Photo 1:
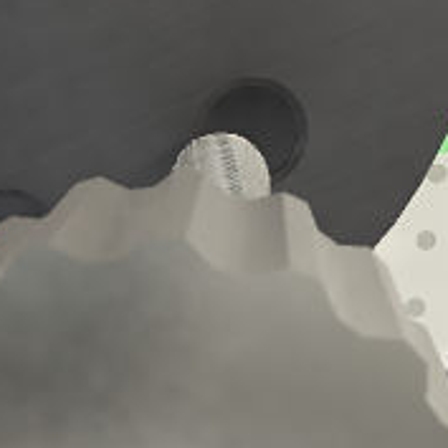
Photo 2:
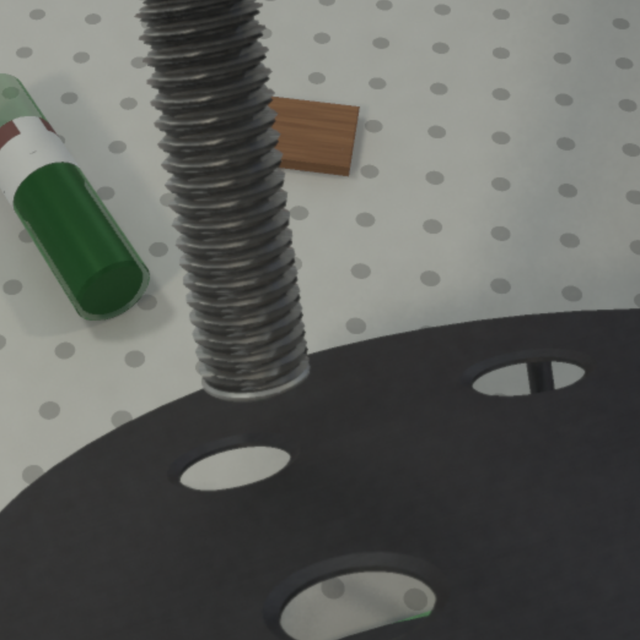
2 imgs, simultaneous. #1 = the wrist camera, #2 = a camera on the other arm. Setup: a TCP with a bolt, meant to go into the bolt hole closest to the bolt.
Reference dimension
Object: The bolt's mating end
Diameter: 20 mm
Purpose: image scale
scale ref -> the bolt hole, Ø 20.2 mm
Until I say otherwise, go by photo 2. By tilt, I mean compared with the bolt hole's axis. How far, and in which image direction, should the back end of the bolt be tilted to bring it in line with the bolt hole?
3° to the left
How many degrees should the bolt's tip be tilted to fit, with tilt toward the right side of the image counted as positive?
3°
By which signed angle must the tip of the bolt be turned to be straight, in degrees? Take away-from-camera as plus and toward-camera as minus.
-7°
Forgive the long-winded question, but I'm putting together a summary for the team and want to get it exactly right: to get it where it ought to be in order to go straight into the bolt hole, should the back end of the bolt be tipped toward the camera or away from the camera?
Away
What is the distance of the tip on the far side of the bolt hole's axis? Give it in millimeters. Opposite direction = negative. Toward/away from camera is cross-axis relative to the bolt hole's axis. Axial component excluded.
3.8
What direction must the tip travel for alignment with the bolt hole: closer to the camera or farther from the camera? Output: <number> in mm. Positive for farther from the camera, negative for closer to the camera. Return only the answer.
-3.8
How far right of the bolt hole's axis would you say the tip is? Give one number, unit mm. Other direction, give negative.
7.1
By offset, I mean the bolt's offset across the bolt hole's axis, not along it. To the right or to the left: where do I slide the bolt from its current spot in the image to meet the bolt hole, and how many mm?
To the left, 7.1 mm
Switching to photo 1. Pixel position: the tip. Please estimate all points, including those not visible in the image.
[220, 182]
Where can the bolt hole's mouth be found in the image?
[249, 137]
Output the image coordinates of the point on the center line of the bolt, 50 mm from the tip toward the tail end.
[205, 259]
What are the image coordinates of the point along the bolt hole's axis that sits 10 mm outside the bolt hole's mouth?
[252, 152]
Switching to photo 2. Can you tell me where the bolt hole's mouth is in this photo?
[233, 460]
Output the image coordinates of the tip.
[255, 378]
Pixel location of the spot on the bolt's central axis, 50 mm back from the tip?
[212, 97]
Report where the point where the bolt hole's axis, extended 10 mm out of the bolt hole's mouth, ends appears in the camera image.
[221, 408]
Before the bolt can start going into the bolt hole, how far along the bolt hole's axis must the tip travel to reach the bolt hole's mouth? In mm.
12.8 mm
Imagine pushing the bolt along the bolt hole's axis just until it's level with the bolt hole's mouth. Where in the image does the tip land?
[270, 444]
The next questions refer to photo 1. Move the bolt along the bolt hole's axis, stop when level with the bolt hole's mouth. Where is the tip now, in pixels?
[218, 161]
